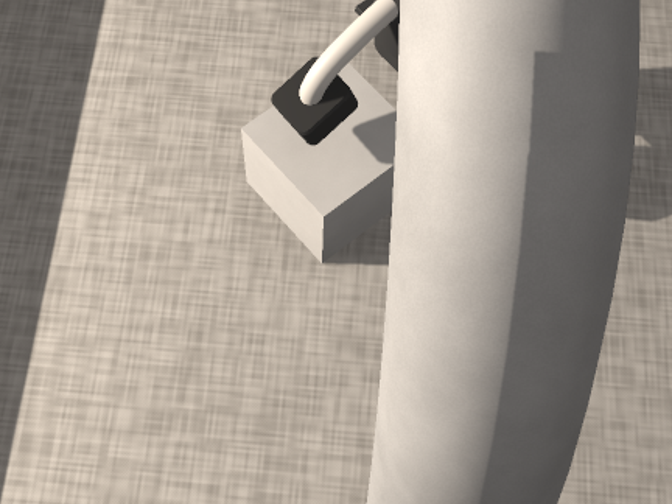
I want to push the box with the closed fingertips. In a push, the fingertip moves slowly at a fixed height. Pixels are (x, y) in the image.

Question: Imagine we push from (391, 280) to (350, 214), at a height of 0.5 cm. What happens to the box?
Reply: It slides along with almost no turn.
